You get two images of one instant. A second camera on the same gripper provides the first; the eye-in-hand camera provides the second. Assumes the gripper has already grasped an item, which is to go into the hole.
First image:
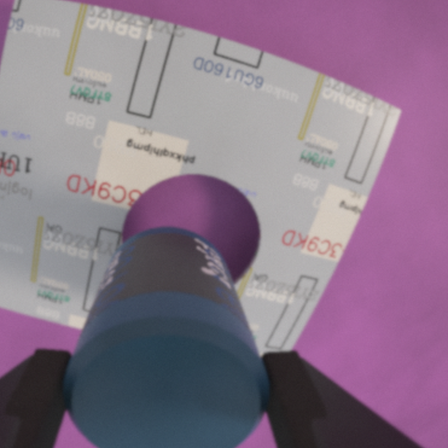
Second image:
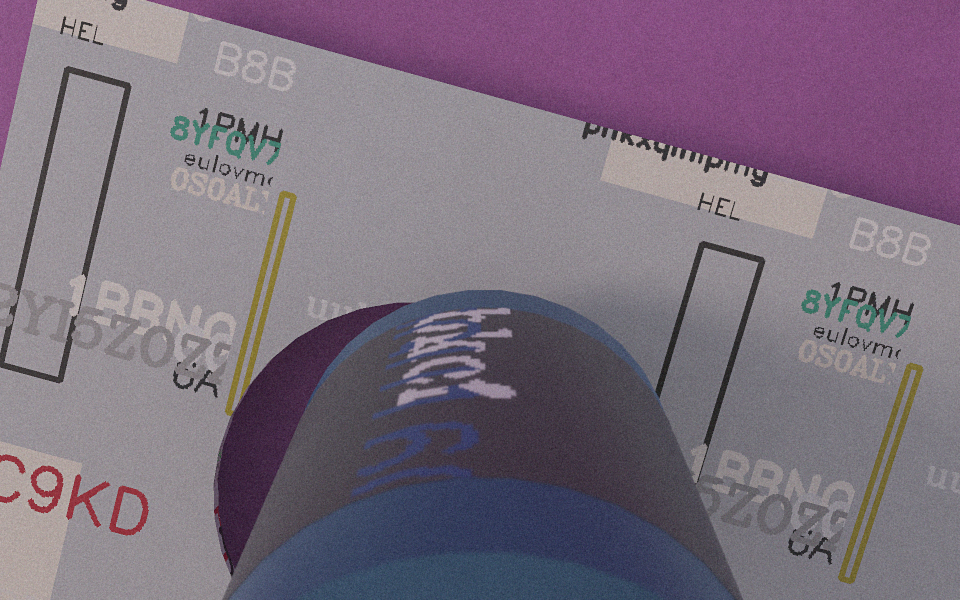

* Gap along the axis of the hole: 12 mm
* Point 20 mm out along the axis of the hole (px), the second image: [398, 568]
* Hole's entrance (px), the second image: [414, 502]
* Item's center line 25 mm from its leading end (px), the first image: [166, 328]
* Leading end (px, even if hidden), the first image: [167, 283]
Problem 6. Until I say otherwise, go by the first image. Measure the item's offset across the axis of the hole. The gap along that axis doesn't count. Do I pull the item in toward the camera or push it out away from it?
Pull it in toward the camera, 7 mm.
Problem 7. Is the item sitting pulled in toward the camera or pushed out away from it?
Pushed out away from the camera, 7 mm.
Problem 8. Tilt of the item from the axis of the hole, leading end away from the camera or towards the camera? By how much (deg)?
8.7° away
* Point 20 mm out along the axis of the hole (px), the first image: [196, 276]
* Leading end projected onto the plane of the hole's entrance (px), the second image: [485, 433]
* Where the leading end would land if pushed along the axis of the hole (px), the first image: [166, 263]
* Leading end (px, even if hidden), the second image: [484, 462]
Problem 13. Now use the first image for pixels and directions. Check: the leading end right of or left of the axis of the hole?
Left
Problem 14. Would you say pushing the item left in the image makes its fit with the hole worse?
Yes
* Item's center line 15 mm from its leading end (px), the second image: [483, 535]
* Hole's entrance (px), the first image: [191, 241]
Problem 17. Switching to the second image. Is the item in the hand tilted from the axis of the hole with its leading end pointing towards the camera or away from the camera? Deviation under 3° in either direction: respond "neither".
Towards
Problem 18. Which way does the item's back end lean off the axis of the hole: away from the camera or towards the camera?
Away
